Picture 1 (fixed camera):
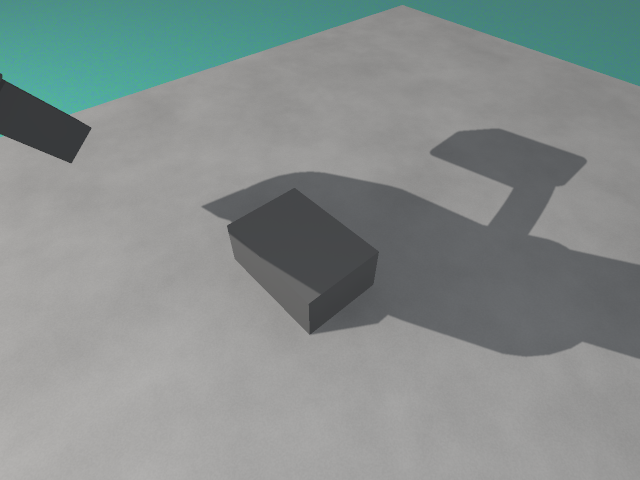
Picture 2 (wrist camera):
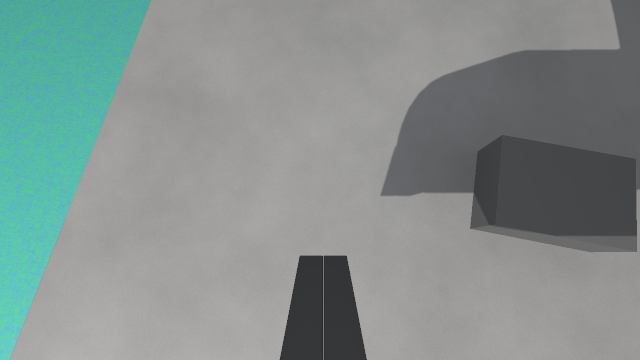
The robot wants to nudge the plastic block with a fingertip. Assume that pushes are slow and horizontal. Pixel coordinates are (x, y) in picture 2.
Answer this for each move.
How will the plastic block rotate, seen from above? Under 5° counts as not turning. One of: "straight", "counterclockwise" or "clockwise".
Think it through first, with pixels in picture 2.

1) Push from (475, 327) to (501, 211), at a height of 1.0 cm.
Center of mass: (548, 195)
Looking along the push, its line passes 1.9 cm left of the center of mass.
Pushing on the left turns it clockwise.
Answer: clockwise
